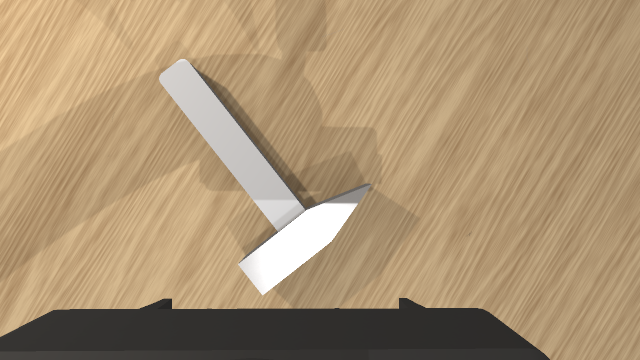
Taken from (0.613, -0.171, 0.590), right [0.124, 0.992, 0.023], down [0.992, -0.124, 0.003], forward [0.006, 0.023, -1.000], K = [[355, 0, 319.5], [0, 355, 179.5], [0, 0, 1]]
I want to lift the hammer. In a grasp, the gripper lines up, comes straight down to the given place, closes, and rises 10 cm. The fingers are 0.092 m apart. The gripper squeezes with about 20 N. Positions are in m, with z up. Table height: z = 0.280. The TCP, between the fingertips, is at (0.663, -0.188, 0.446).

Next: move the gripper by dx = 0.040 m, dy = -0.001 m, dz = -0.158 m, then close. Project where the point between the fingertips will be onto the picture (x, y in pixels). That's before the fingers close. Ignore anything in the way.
(304, 284)

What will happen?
It slips out as the fingers close.
